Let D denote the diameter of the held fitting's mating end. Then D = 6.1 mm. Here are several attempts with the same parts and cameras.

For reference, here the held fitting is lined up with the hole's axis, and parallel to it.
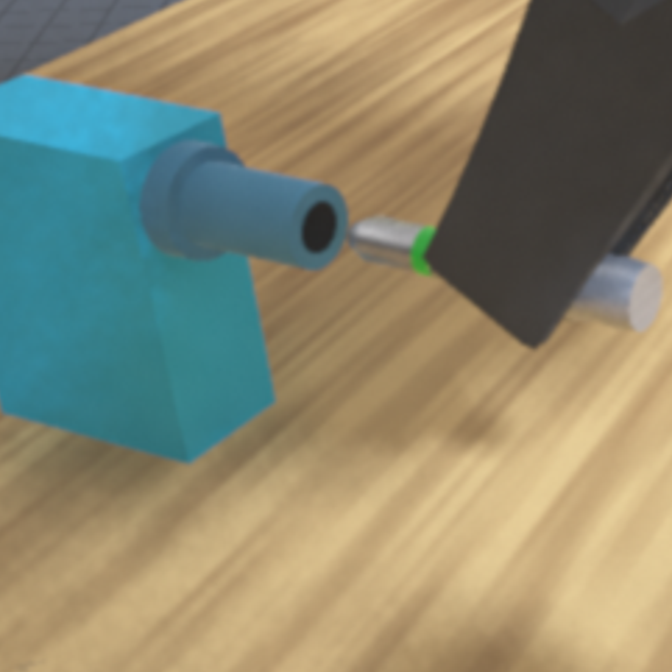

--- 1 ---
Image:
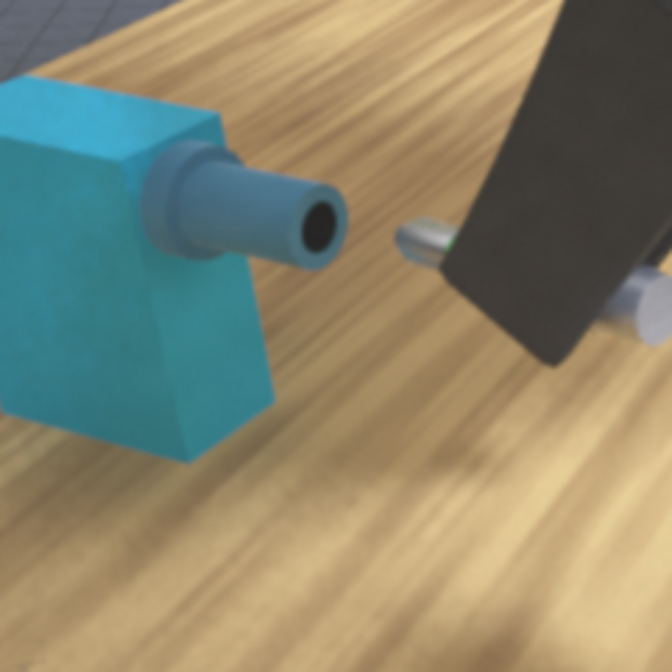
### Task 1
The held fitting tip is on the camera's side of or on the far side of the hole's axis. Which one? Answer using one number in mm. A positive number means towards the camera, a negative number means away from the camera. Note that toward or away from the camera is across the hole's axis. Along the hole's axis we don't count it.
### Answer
0.8

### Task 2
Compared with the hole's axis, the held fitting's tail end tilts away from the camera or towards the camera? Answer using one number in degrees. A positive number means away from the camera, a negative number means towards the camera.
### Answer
-12

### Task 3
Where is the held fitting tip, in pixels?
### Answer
[403, 236]

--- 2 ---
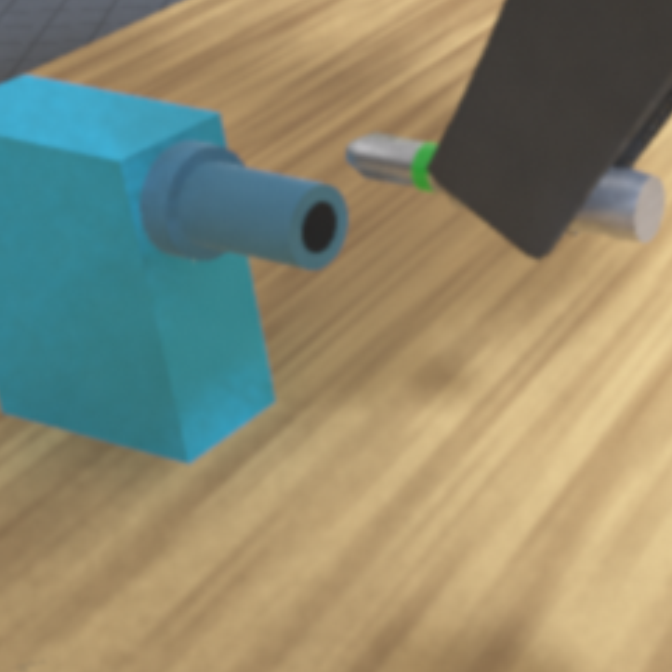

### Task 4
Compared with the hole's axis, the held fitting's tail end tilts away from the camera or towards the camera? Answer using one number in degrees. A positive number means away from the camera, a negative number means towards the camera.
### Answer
2

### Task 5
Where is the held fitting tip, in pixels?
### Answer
[353, 152]

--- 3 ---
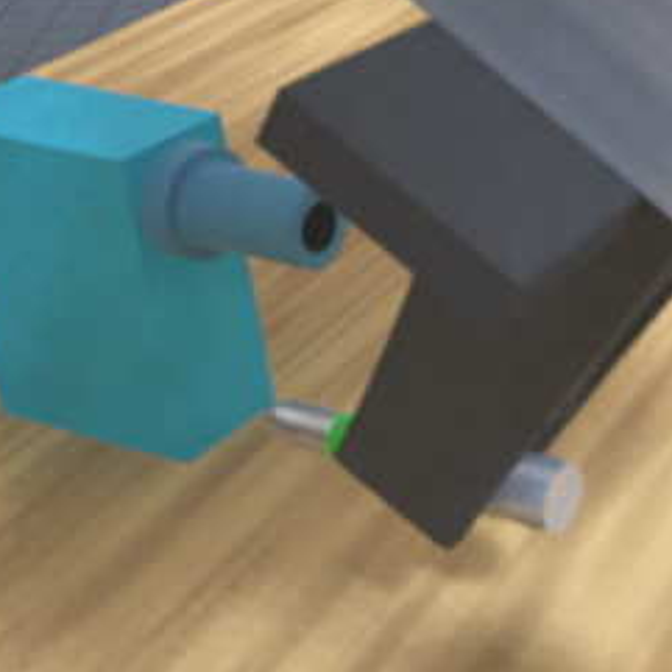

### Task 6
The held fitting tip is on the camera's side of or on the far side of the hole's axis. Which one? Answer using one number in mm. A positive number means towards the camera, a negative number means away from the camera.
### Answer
3.9

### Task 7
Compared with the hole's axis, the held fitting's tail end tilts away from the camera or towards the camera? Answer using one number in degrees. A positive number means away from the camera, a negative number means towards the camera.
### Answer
-1

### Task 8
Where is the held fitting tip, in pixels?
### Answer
[273, 416]

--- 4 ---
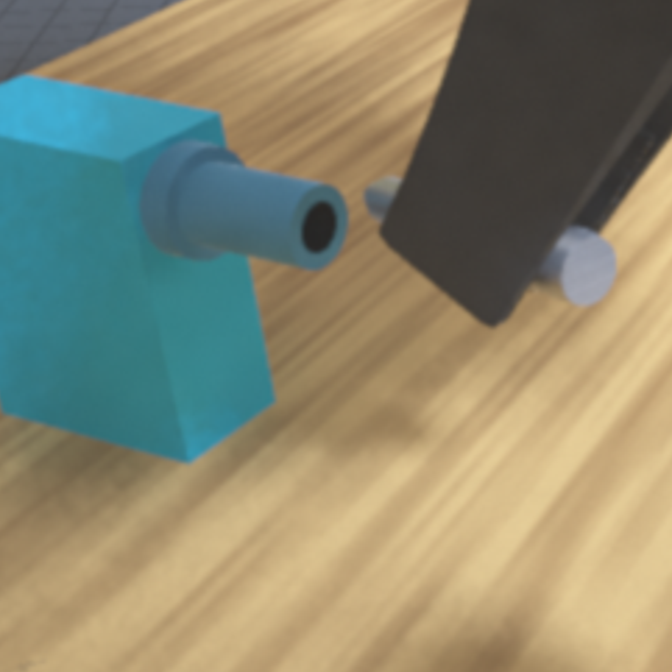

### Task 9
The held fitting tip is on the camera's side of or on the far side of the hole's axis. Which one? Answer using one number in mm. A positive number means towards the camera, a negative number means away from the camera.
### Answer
-3.5

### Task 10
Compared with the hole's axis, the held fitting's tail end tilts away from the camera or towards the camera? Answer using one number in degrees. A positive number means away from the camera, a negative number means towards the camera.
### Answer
-18

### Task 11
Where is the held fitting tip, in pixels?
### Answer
[373, 195]

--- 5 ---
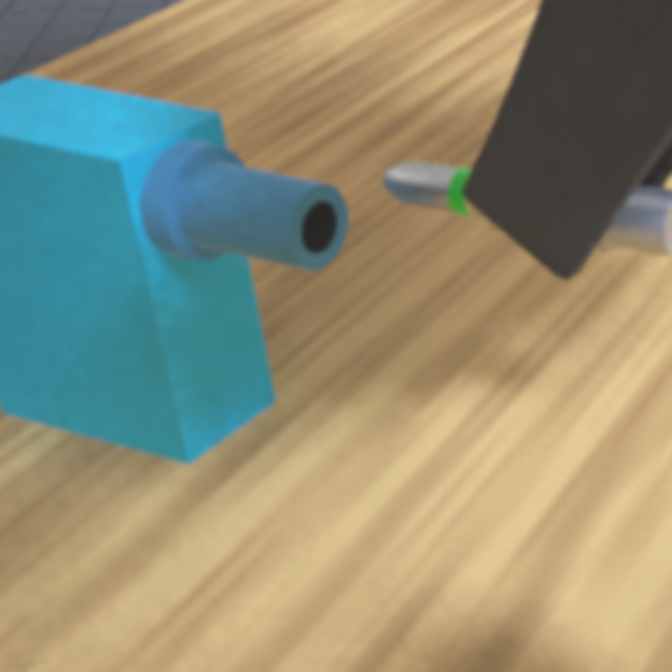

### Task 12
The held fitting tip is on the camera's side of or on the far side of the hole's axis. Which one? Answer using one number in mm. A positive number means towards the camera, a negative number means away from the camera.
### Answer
-8.6

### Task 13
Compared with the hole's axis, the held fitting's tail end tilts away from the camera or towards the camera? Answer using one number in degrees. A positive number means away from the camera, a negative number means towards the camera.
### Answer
3

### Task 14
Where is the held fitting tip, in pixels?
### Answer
[390, 179]
